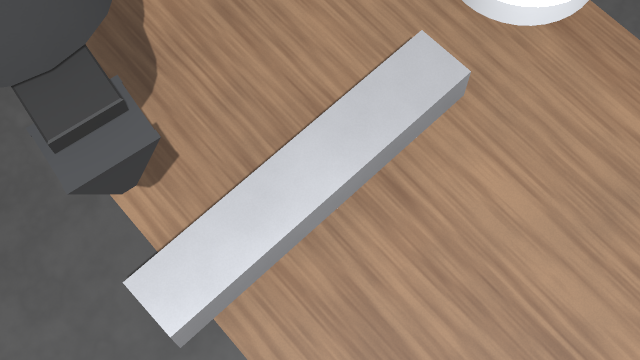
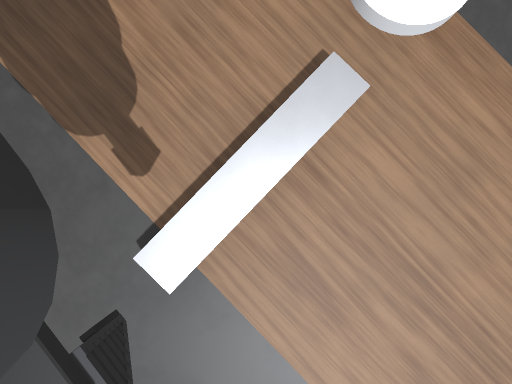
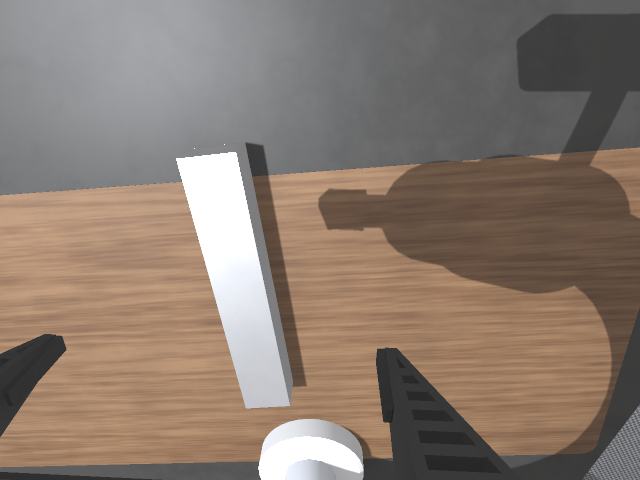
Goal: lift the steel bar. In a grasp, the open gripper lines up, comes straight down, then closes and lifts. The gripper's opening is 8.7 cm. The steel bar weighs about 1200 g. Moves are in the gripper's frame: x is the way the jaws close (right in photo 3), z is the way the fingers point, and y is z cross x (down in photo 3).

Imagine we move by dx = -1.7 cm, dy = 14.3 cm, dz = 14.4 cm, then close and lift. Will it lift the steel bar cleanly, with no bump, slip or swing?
No.

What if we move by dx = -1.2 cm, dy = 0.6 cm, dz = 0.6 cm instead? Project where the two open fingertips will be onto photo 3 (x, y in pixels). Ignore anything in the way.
(45, 342) and (332, 353)

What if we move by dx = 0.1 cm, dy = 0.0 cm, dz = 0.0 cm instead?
(69, 342) and (380, 354)

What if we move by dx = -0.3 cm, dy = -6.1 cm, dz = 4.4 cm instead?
(91, 95) and (368, 102)

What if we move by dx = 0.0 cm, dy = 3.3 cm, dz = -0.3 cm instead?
(87, 430) and (368, 443)

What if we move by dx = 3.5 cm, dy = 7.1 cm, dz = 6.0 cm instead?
(247, 376) and (425, 384)

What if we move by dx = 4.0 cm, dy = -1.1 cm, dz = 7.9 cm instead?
(255, 208) and (453, 214)
